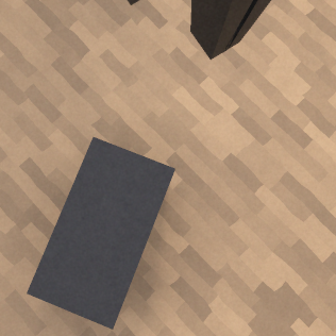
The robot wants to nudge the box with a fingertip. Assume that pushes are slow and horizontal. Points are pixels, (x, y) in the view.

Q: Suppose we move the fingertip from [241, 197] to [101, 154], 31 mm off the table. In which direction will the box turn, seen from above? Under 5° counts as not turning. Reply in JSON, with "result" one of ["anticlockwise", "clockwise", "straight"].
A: {"result": "anticlockwise"}
